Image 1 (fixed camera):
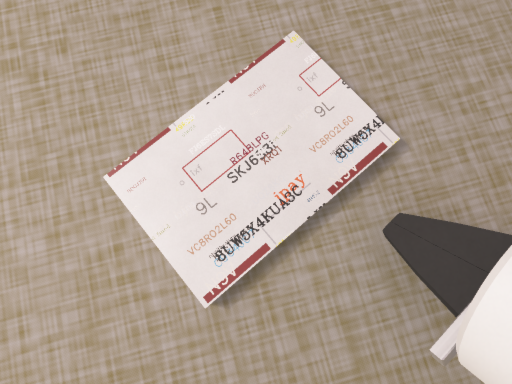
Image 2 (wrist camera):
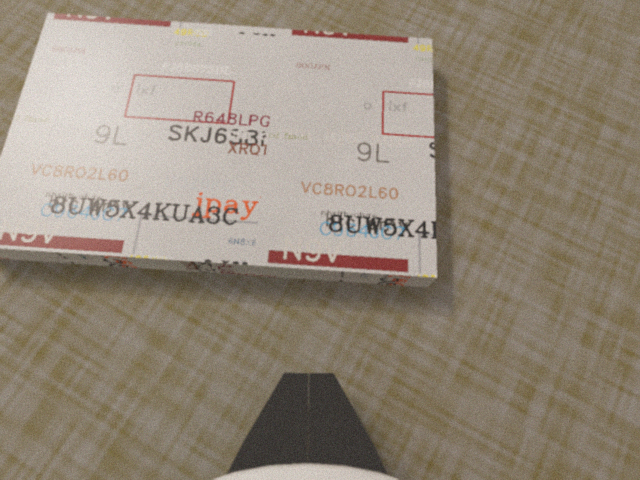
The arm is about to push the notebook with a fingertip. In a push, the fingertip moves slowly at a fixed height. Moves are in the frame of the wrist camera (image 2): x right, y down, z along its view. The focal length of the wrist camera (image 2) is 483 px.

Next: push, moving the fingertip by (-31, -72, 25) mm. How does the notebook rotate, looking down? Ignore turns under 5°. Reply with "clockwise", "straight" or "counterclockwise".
straight

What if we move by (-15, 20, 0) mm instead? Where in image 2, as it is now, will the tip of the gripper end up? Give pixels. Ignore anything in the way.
(258, 445)
